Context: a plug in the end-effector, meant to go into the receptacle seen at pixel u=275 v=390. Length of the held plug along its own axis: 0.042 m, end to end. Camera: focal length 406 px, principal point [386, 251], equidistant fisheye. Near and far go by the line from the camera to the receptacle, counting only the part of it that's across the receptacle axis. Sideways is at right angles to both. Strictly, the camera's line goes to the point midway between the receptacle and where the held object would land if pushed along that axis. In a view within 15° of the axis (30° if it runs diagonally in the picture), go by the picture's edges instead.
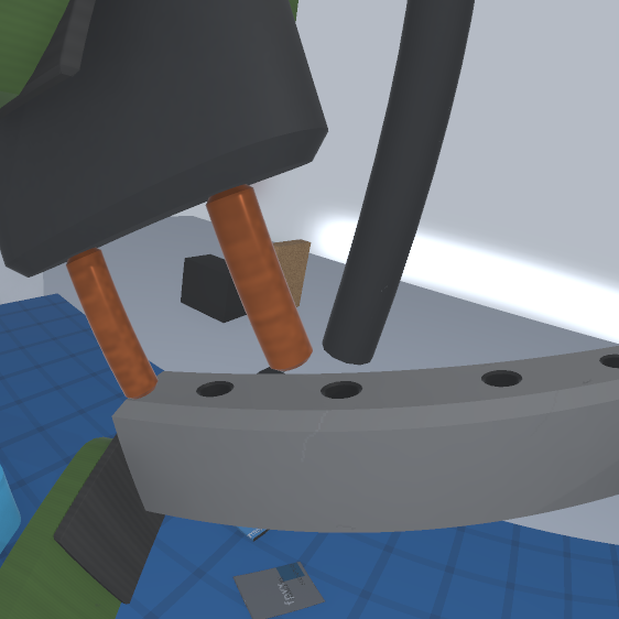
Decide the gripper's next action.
Swing the plug's back end 15.3° right, pivoting on its tip. Turn it 2.6° counterclockwise, as seen from its back end. Move the plug 7.6 mm right and 14.4 mm away from the camera. Then guide it straight in.
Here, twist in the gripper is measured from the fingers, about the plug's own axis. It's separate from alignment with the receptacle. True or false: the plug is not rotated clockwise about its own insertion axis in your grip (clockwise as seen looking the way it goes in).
True
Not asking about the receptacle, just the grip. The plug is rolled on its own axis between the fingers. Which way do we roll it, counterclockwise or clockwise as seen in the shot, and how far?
Clockwise, 12.7°
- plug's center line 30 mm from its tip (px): [107, 91]
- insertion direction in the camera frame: [0.06, 0.99, 0.10]
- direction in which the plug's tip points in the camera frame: [0.29, 0.93, 0.22]
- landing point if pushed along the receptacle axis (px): [225, 451]
